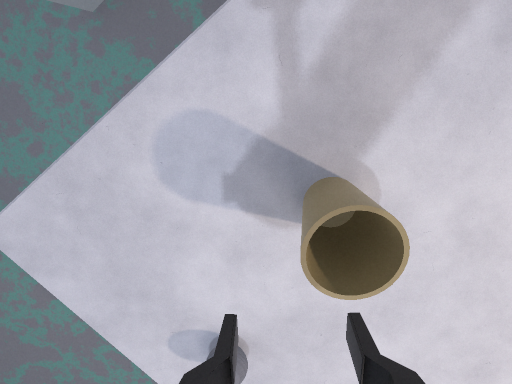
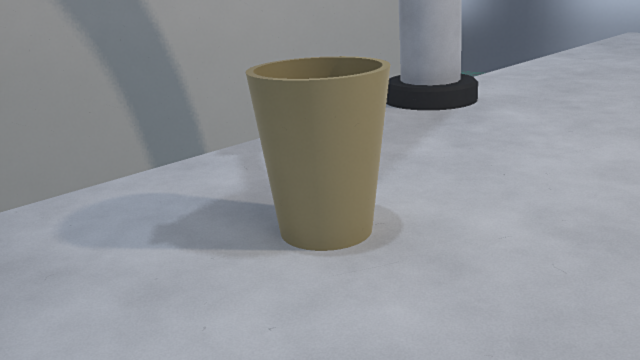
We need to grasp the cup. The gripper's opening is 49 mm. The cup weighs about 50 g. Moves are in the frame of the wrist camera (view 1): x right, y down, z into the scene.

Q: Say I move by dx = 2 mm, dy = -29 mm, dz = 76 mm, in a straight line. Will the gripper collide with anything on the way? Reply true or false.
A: false

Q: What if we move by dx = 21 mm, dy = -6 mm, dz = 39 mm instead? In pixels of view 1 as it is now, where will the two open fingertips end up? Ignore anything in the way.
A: [278, 289] and [366, 288]

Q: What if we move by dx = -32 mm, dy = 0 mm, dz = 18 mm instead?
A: [176, 313] and [274, 312]

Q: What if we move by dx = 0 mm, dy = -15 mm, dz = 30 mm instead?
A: [240, 277] and [332, 276]

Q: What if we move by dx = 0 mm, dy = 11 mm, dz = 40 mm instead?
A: [241, 319] and [328, 318]

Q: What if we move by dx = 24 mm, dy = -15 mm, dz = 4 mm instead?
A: [289, 290] and [396, 288]

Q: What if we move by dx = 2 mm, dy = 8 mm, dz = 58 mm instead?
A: [245, 304] and [325, 303]

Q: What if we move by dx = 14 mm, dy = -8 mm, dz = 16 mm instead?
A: [268, 299] and [367, 297]
